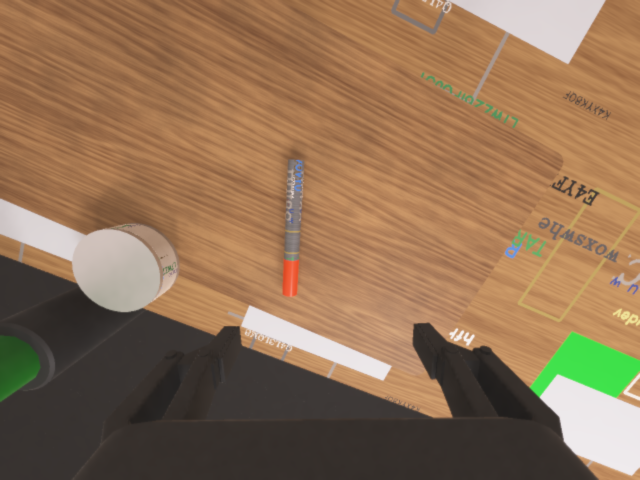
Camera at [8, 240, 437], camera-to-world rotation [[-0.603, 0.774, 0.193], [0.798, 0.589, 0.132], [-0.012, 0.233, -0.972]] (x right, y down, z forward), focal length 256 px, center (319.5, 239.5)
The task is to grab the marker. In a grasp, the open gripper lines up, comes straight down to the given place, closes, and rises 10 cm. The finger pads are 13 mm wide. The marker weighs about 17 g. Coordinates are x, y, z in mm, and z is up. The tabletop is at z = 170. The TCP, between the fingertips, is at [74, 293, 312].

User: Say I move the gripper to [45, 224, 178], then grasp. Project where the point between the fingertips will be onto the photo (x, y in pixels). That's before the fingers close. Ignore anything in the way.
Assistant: [287, 198]

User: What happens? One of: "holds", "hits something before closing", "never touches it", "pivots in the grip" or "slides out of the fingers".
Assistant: holds

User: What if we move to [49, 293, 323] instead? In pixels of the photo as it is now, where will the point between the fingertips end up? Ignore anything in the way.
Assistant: [358, 312]

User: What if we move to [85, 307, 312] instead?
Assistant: [334, 361]

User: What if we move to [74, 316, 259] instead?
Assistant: [350, 310]

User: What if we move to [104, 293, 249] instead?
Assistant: [303, 314]
